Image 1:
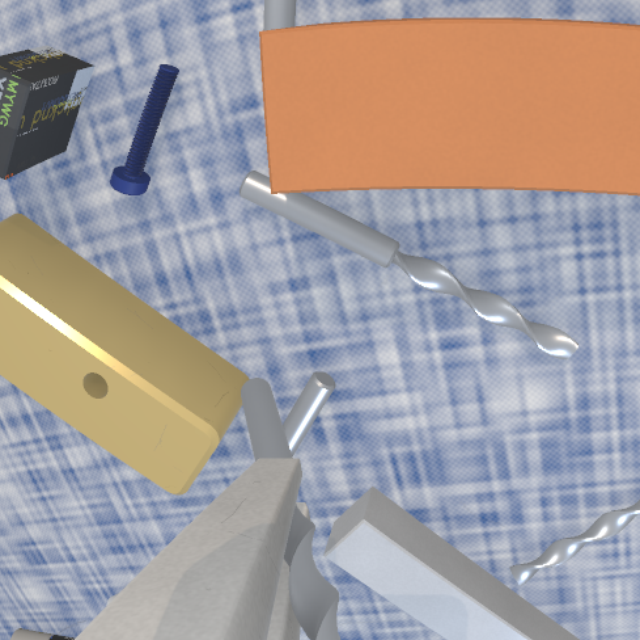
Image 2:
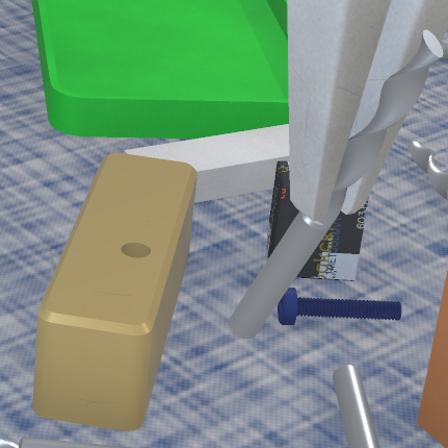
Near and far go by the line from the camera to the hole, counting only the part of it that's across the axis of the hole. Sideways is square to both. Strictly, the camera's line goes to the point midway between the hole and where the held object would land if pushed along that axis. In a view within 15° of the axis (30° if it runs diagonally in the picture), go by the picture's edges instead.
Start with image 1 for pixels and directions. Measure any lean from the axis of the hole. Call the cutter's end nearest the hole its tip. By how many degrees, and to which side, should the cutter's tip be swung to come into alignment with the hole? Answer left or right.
14 degrees, right

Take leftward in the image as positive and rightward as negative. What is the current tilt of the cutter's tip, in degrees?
14°

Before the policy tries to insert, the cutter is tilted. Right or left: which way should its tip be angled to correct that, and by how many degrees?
Right, 14 degrees

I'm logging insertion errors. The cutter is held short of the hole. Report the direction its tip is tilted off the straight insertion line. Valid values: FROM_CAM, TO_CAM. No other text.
FROM_CAM

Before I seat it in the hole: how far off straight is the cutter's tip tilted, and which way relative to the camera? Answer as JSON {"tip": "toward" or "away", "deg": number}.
{"tip": "away", "deg": 20}

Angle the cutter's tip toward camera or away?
toward

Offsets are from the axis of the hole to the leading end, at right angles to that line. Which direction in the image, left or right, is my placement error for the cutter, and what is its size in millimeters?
Right, 30 mm
